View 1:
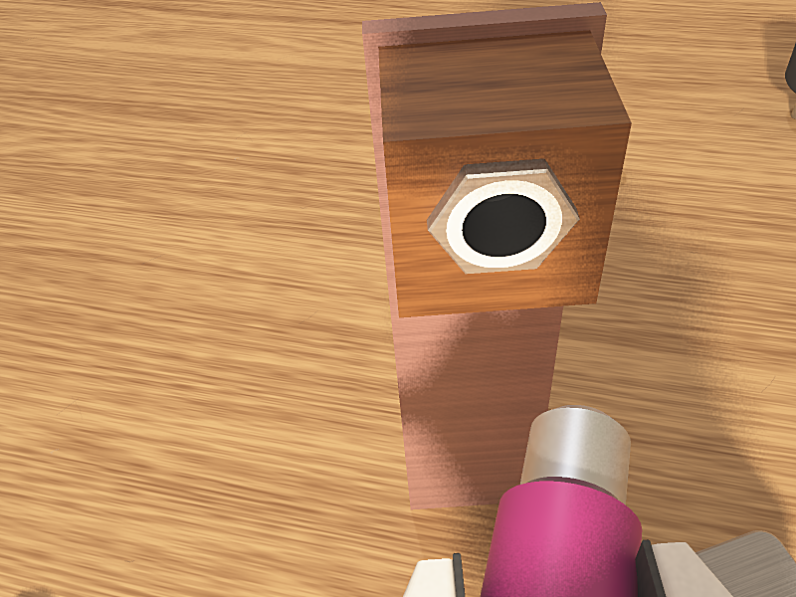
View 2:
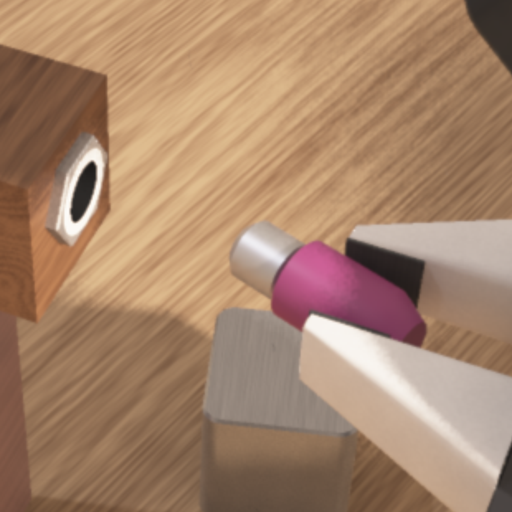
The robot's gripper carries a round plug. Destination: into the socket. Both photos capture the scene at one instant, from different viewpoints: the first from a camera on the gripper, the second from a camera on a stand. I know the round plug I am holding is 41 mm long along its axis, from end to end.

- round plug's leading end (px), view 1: (581, 425)
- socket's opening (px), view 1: (504, 226)
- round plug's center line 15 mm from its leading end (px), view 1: (567, 527)
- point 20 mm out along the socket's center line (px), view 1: (524, 323)
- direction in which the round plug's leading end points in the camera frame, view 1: [0.27, -0.71, 0.65]
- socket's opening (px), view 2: (83, 192)
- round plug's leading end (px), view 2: (243, 244)
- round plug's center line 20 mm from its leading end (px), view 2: (322, 293)
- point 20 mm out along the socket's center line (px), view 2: (175, 220)
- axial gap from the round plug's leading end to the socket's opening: 32.3 mm
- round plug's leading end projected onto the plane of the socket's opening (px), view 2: (97, 198)
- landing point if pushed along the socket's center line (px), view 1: (540, 258)

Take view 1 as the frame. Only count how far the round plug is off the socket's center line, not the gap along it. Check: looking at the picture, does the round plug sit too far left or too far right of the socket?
Too far right

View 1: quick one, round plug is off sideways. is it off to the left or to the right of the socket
to the right

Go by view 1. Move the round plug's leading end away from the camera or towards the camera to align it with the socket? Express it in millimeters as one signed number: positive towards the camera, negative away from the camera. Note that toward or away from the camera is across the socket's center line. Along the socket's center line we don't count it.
8.7

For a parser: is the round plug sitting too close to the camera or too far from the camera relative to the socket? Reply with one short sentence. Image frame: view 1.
It is too far from the camera.

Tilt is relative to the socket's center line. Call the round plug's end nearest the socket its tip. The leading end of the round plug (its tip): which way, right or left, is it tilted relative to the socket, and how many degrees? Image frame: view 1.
Right, 17.6°

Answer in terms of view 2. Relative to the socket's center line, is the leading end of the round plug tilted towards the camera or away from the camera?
away

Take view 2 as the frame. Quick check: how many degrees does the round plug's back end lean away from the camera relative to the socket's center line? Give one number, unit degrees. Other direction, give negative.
-12.7
